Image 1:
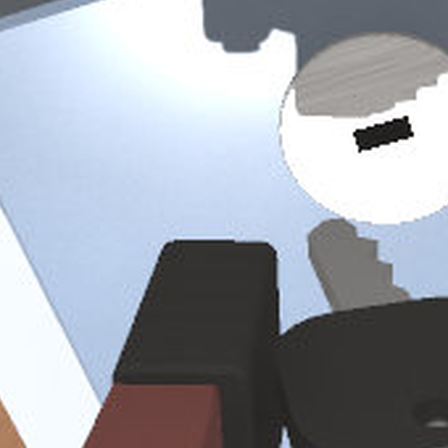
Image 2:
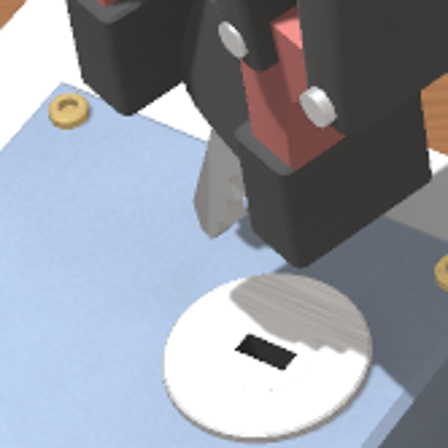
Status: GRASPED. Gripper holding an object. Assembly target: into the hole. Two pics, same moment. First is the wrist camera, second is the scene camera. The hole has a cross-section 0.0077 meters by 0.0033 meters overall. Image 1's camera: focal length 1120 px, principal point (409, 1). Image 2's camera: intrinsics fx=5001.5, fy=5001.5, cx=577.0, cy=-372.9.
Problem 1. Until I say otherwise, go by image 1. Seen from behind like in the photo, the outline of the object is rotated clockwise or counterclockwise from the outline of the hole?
clockwise

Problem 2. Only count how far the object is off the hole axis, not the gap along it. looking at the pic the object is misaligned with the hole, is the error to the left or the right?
to the left

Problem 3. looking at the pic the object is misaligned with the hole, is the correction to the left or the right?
to the right

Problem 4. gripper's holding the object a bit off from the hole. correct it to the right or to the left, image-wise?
to the right

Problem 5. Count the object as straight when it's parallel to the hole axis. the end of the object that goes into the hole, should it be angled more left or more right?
right

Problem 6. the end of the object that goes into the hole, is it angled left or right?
left

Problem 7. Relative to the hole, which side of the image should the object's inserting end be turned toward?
Right

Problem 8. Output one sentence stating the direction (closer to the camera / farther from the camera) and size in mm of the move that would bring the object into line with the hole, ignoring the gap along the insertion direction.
Move it 2 mm closer to the camera.

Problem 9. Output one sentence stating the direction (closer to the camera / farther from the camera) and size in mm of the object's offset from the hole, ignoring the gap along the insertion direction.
The object is 2 mm farther from the camera.

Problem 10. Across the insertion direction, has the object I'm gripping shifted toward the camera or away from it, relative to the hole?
It has shifted away from the camera.

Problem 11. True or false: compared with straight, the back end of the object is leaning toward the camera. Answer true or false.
true

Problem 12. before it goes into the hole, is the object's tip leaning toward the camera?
no

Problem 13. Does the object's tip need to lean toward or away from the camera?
It needs to lean toward the camera.
